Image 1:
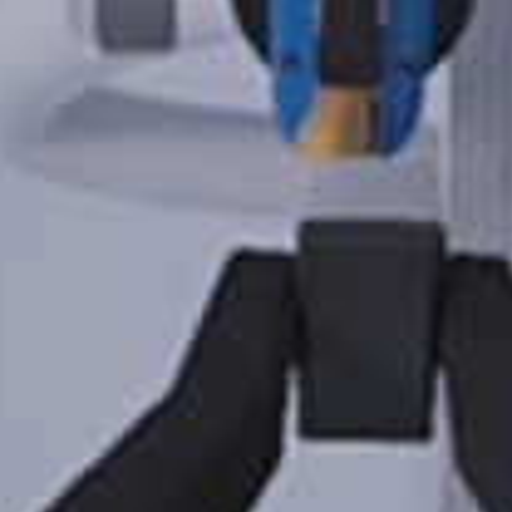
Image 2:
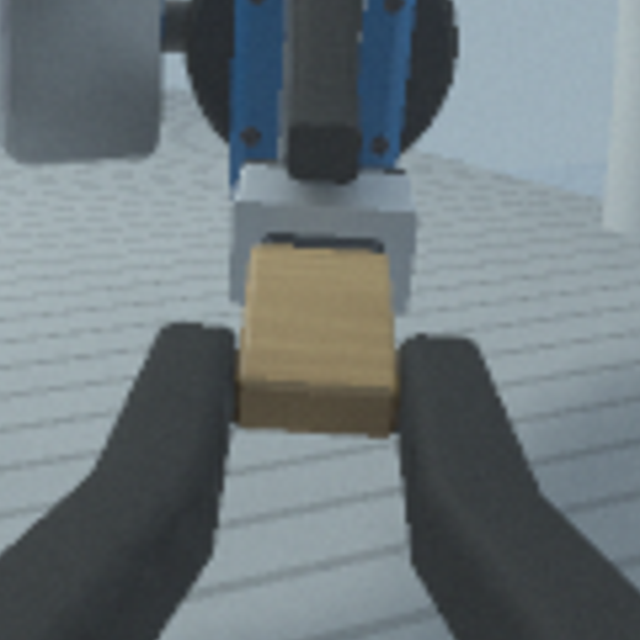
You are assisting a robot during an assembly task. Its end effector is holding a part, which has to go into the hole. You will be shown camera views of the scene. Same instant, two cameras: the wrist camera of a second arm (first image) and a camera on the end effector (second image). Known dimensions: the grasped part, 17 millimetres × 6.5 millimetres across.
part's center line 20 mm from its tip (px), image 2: (316, 356)
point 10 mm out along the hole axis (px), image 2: (321, 284)
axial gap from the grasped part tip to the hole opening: 23 mm
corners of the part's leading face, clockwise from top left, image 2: (257, 247), (382, 256), (378, 291), (255, 283)
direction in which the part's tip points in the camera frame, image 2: [0.03, -0.60, 0.80]
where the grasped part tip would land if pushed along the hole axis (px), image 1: (313, 250)
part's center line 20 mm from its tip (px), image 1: (340, 146)
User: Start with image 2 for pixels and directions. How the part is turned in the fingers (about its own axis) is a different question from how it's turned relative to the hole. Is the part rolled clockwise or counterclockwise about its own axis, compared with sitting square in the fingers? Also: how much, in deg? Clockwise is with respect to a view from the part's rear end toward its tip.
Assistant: 1° clockwise
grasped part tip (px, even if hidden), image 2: (318, 269)
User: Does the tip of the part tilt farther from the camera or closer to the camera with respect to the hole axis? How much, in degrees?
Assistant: 8° closer
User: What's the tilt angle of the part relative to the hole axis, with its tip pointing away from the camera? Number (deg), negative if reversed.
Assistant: -8
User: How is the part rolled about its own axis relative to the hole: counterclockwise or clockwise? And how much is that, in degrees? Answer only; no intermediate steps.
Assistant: 0°
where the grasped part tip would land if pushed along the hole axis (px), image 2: (319, 213)
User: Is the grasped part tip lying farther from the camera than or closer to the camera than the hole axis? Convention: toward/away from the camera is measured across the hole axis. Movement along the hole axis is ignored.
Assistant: closer
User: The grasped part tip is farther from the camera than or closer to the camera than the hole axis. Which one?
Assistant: closer
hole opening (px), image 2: (321, 259)
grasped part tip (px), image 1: (319, 188)
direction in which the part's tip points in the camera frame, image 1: [-0.14, 0.46, -0.88]
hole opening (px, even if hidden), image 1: (367, 258)
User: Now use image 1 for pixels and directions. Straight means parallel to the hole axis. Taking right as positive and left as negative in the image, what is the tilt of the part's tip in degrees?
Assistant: -8°
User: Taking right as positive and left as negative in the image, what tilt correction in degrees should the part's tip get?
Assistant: 8°
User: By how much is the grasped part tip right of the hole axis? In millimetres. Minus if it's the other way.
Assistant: -7
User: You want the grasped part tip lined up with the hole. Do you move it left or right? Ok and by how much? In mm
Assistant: 7 mm right
